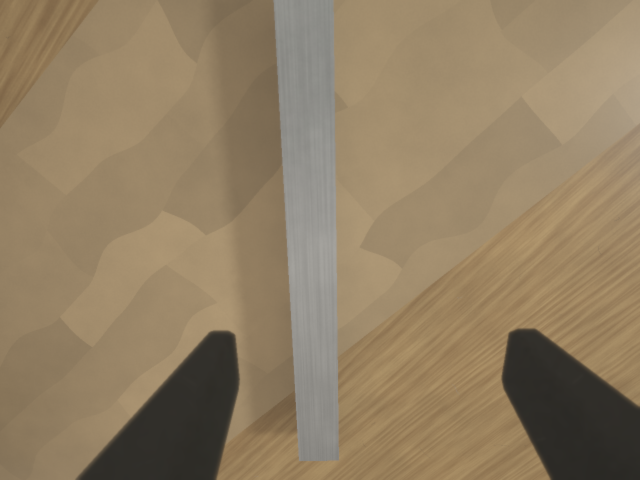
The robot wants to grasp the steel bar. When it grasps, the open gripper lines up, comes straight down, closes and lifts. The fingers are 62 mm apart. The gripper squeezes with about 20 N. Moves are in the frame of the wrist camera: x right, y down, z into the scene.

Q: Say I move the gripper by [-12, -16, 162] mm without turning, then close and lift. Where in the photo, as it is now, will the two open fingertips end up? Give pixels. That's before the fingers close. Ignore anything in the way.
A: [266, 259] and [372, 258]

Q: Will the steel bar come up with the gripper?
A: Yes

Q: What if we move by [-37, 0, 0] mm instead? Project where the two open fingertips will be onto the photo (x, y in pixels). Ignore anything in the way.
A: [78, 358] and [343, 356]
